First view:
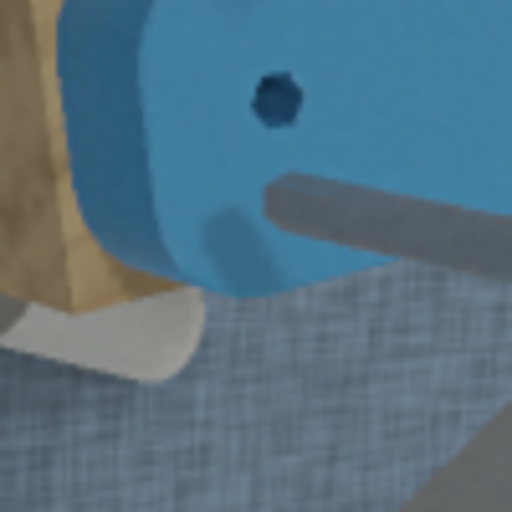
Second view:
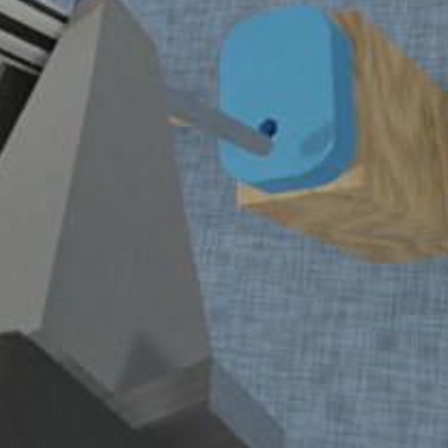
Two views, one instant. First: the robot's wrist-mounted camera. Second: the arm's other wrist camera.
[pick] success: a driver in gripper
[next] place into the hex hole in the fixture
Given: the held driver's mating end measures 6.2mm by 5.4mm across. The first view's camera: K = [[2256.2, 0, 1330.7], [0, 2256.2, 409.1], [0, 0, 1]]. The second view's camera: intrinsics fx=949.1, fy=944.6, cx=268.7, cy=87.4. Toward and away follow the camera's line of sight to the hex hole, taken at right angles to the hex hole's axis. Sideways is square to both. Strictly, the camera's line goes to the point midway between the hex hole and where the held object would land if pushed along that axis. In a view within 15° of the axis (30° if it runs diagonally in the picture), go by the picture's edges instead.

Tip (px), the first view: (284, 201)
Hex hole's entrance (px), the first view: (279, 101)
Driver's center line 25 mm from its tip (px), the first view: (460, 239)
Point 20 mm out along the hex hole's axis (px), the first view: (412, 133)
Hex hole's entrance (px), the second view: (267, 128)
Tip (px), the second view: (264, 146)
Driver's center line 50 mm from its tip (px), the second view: (145, 88)
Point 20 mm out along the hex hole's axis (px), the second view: (231, 107)
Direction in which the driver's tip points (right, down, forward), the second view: [0.52, 0.31, 0.79]
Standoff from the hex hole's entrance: 13.2 mm
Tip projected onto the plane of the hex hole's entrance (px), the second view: (288, 159)
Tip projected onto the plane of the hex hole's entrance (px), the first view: (197, 177)

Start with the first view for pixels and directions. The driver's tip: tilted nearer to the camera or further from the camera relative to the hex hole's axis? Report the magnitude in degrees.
Further, 1°

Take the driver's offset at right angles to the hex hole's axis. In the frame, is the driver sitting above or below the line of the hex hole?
Below

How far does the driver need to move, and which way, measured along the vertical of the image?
9.8 mm toward the top

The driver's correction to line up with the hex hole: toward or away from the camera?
Away

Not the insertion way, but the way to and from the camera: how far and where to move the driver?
7.1 mm farther from the camera

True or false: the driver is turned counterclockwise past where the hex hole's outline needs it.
True

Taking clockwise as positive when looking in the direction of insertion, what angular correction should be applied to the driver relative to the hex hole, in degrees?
16°

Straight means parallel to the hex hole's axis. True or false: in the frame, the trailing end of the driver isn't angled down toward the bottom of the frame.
True
